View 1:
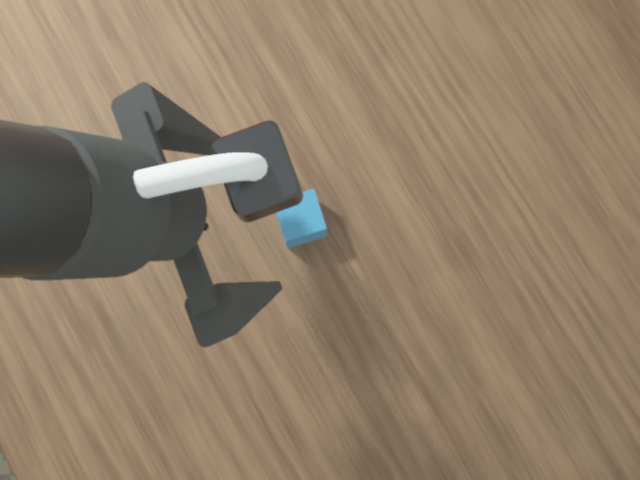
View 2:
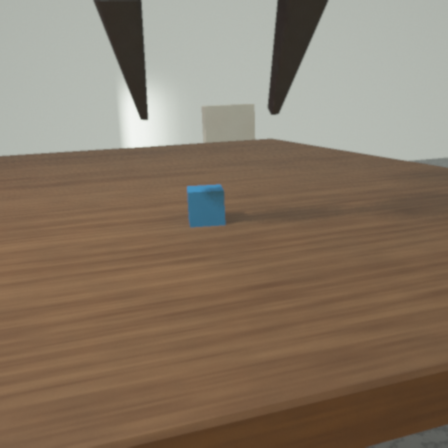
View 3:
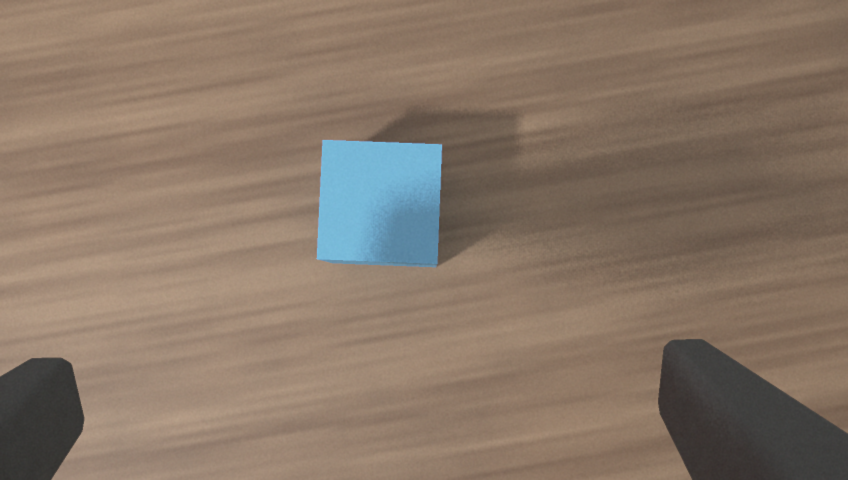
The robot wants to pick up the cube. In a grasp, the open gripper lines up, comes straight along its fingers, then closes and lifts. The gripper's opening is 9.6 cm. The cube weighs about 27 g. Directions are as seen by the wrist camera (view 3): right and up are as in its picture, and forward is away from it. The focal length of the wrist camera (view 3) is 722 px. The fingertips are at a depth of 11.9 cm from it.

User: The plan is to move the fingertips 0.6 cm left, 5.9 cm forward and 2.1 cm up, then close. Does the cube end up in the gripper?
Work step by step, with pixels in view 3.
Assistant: Open fingertips: (169, 255) and (558, 243)
Their height above the table: 3.9 cm
Way in: clear.
Between the pads: nothing. They close 0.6 cm short of it.
Answer: No.
